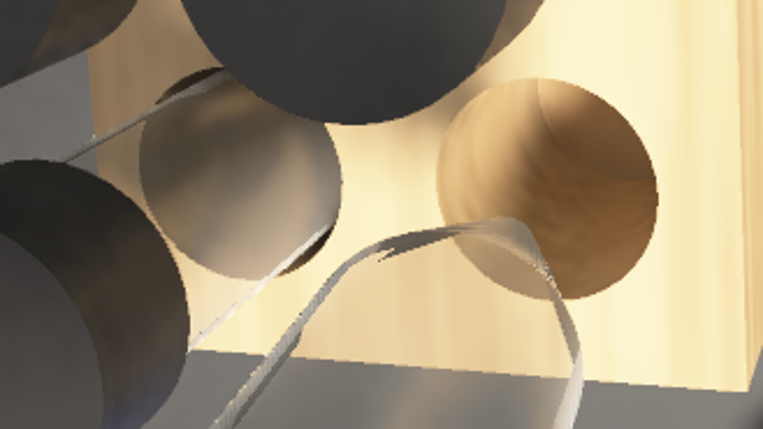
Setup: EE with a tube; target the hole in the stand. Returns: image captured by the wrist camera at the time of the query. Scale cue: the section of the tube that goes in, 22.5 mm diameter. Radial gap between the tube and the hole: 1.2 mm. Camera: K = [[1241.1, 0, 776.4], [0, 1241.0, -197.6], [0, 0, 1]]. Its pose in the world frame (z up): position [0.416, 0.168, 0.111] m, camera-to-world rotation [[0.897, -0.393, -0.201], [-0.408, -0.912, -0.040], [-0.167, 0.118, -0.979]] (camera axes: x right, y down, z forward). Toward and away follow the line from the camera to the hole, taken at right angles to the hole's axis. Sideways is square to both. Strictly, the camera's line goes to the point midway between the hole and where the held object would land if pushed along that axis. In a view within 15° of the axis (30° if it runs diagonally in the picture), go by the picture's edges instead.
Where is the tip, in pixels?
[505, 245]

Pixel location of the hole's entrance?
[545, 190]

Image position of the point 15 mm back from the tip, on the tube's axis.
[459, 331]

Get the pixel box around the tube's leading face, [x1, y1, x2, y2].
[476, 216, 535, 273]

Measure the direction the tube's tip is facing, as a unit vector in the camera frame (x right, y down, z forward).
[0.03, -0.12, 0.99]

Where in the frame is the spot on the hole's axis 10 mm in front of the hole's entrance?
[509, 233]

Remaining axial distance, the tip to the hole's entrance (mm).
15.3 mm

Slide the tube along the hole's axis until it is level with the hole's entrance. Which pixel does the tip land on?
[560, 178]

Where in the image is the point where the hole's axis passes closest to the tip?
[488, 258]

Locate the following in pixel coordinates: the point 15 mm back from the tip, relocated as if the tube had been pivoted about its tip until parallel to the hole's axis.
[436, 330]

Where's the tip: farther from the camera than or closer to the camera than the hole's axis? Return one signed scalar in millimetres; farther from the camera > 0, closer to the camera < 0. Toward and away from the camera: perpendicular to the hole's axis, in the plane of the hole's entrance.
-2.3

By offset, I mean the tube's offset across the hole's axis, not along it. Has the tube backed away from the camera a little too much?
No

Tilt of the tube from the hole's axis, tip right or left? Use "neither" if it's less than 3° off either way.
left

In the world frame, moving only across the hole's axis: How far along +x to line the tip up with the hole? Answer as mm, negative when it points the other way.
-2.2

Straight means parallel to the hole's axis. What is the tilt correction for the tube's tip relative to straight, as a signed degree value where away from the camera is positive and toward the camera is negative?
-5°

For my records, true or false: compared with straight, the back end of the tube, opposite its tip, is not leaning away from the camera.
True

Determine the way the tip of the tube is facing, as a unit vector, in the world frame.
[-0.12, 0.05, -0.99]

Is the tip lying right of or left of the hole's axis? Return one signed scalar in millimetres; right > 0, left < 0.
+0.4

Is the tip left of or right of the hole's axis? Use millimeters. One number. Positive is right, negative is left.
+0.4

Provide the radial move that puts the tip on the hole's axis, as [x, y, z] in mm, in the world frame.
[-2.2, -0.7, 0.0]
